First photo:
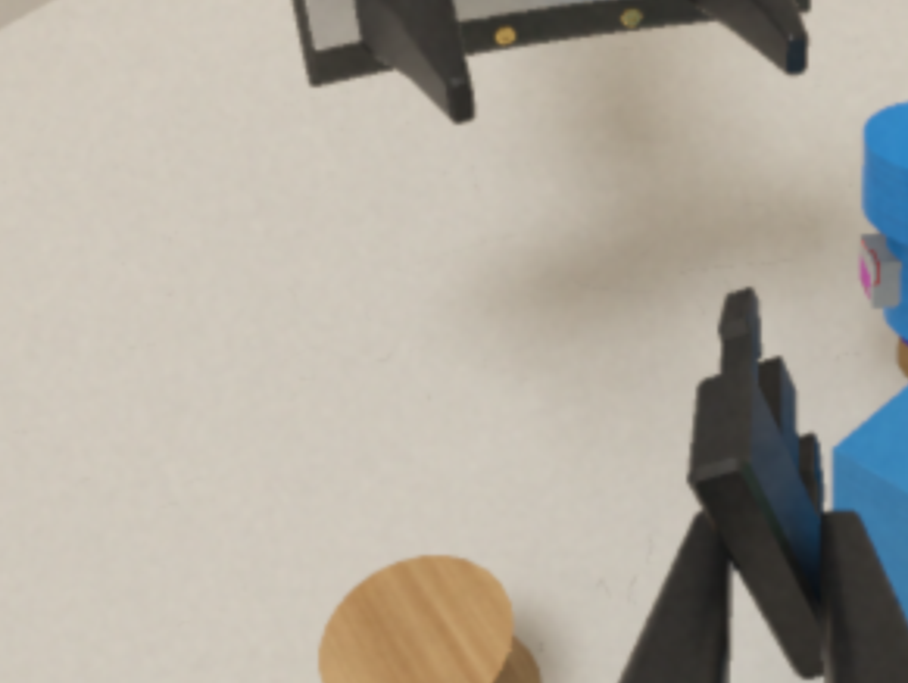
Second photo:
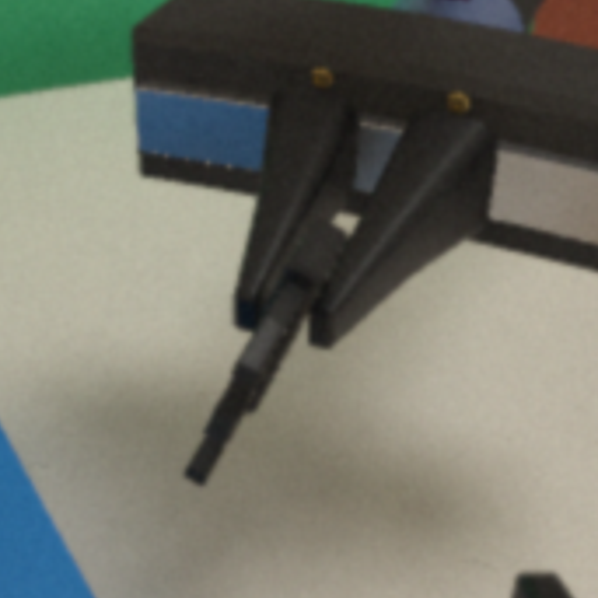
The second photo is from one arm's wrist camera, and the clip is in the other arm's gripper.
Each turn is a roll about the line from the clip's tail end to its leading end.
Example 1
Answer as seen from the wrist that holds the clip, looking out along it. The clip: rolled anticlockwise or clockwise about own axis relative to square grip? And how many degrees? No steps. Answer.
Anticlockwise, 20 degrees
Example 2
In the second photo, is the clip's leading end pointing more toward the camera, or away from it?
Toward
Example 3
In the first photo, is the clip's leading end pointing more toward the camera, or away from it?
Away
